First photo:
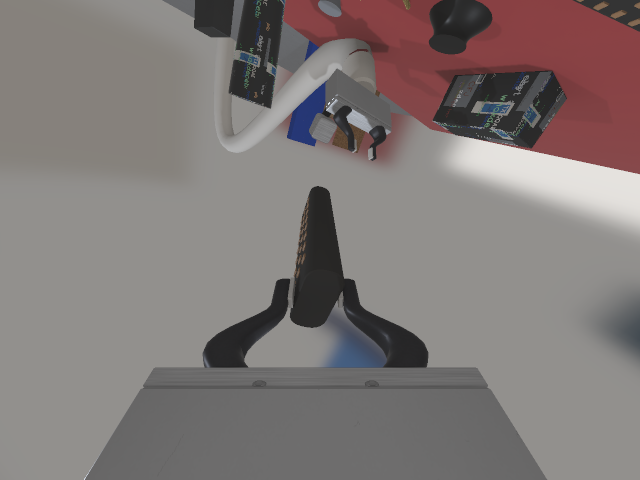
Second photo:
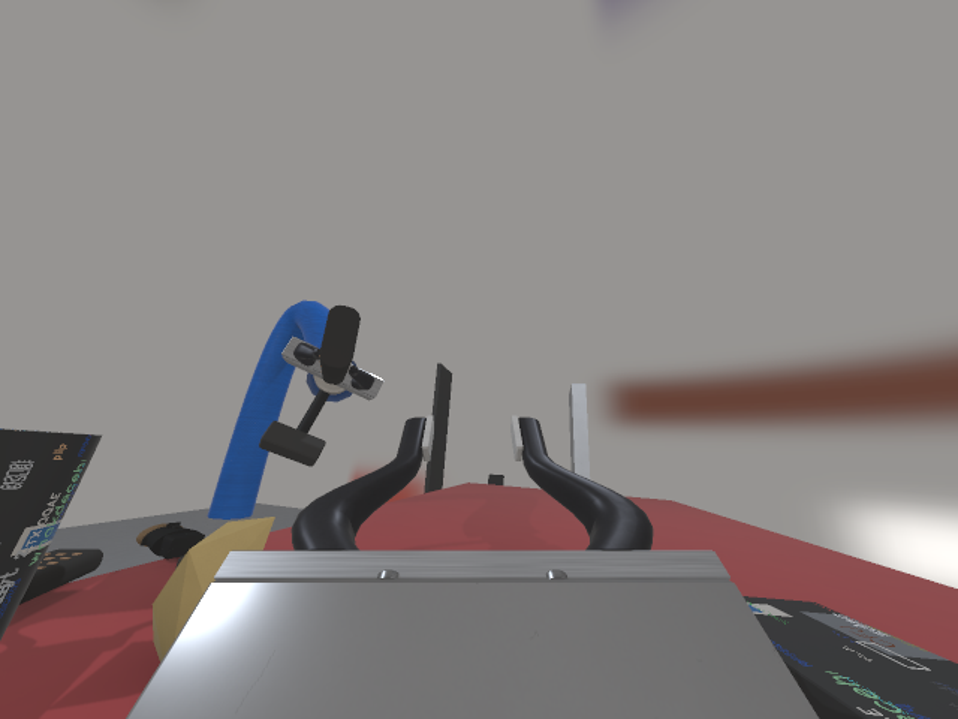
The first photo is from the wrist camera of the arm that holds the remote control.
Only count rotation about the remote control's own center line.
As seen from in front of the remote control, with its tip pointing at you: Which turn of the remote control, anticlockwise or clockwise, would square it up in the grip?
Clockwise
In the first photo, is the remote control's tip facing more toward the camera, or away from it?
Away
